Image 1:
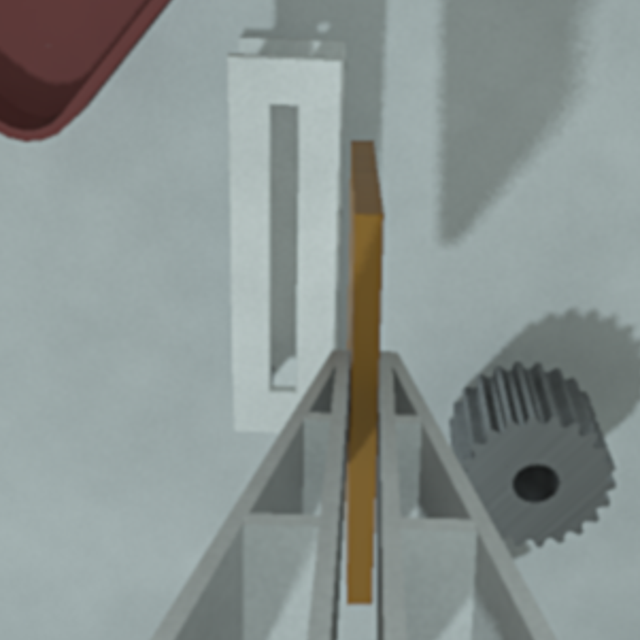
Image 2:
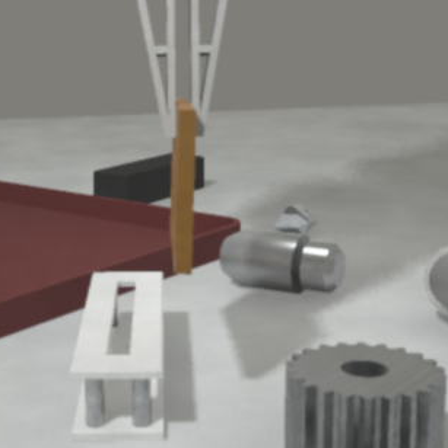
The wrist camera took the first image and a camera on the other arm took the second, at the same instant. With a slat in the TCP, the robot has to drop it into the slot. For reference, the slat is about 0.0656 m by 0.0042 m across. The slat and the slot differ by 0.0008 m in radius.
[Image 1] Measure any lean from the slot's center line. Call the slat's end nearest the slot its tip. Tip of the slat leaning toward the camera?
No
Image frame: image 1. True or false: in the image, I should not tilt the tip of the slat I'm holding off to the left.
True
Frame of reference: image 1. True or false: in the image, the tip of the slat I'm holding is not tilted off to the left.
False
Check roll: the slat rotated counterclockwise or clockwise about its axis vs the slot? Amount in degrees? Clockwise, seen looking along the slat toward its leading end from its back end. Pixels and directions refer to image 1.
counterclockwise, 0.7°
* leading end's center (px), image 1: (358, 303)
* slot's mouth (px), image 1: (283, 256)
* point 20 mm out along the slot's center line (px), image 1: (273, 302)
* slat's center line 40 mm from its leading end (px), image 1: (363, 417)
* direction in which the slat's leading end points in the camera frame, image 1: [-0.03, -0.26, 0.96]
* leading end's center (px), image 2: (179, 250)
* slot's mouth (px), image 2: (123, 313)
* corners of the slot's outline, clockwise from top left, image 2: (118, 280), (136, 280), (129, 354), (107, 354)
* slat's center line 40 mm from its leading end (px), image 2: (183, 108)
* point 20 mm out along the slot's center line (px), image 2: (121, 245)
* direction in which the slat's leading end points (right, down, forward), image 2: [-0.02, 0.99, 0.16]
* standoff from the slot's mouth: 18.6 mm
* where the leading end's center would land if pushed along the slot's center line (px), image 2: (180, 313)
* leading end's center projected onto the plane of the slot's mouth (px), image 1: (360, 261)
